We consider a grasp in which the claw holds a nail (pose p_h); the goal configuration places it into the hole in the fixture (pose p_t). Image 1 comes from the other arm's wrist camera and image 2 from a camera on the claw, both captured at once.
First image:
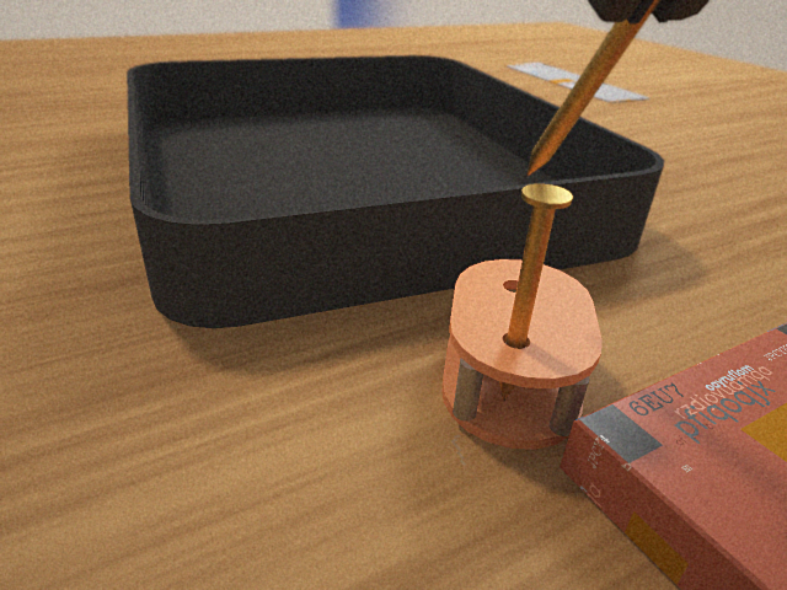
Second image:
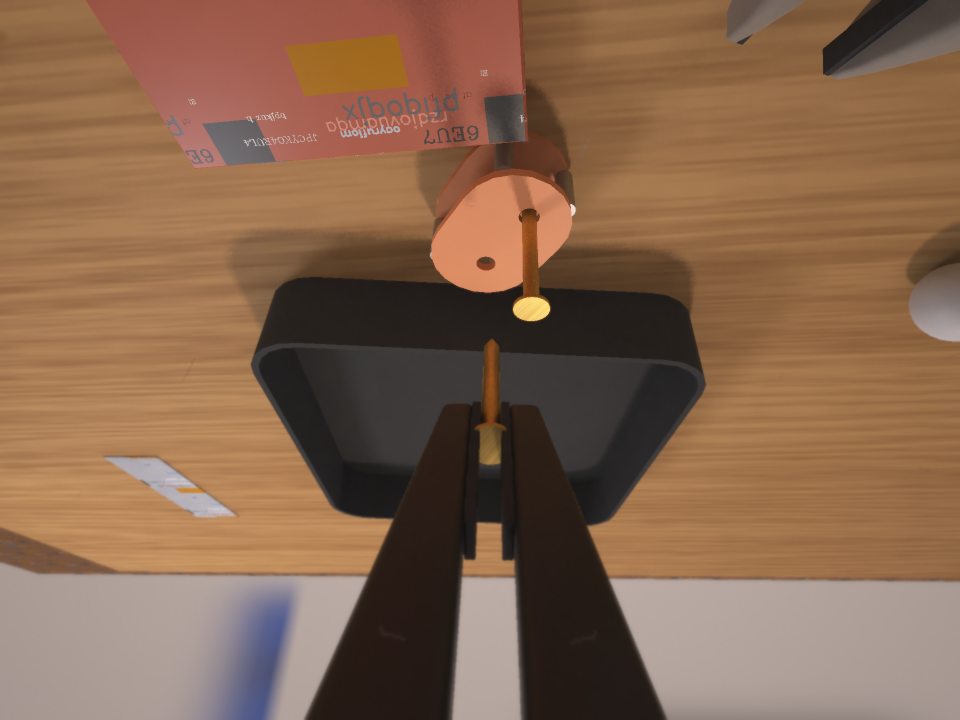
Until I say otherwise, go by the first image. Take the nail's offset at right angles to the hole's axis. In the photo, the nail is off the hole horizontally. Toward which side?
The left side
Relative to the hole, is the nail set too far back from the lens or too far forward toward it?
Too far forward toward the lens, 1.5 mm.
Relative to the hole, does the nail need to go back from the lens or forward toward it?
Back from the lens, 1.5 mm.
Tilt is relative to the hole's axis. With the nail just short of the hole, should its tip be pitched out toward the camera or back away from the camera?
Out toward the camera
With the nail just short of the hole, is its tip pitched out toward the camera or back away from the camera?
Back away from the camera
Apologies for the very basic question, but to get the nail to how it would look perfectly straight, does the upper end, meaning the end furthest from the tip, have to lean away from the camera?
Yes
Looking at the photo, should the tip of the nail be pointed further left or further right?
It should be pointed further right.
